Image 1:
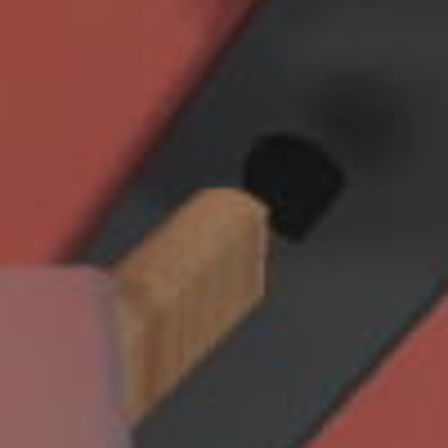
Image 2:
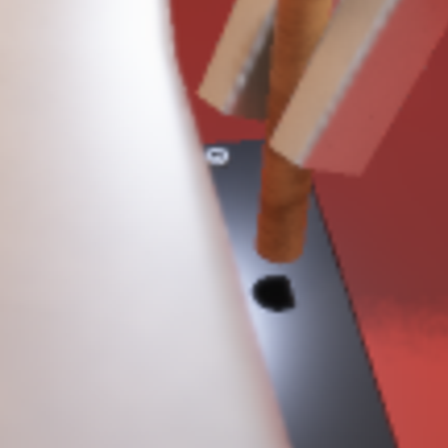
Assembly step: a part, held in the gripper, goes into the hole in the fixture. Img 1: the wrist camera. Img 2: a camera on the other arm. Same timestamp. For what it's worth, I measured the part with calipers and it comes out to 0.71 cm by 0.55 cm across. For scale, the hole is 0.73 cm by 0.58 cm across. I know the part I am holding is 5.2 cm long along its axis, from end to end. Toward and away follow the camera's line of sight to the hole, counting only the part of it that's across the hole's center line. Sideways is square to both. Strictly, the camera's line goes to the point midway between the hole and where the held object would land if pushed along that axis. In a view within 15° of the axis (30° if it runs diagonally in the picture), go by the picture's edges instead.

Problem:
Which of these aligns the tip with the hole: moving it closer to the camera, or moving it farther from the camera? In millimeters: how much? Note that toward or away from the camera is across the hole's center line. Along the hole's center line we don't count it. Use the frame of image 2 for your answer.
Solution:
1.2 mm closer
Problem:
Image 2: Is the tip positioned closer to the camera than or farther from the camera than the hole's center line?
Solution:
Farther
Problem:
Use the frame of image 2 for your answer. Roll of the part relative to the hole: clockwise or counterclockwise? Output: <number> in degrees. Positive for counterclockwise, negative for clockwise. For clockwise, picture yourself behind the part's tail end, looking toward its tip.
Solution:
30.0
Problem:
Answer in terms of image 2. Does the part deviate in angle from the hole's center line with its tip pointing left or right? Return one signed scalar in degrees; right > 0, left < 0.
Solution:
0.0
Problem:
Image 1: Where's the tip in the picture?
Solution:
(234,243)
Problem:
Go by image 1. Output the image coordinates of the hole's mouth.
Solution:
(292,191)
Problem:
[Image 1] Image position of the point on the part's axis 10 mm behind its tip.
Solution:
(146,326)
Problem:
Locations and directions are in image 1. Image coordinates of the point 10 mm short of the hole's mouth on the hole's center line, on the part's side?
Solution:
(212,267)
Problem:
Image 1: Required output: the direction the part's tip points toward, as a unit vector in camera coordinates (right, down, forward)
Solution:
[0.54, -0.50, 0.68]
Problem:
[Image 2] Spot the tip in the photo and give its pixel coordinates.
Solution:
(279,247)
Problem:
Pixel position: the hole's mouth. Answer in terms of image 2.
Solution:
(277,293)
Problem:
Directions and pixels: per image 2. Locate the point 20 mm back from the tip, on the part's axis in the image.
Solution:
(290,144)
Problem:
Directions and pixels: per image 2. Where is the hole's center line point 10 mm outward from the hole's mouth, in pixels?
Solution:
(282,246)
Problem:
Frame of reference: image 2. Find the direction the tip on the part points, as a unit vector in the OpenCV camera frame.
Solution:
[0.01, 0.83, 0.55]
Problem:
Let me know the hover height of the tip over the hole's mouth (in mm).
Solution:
8.6
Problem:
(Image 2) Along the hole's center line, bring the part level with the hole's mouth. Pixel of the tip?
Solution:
(275,287)
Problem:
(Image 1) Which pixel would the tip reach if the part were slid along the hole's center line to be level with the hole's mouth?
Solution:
(302,177)
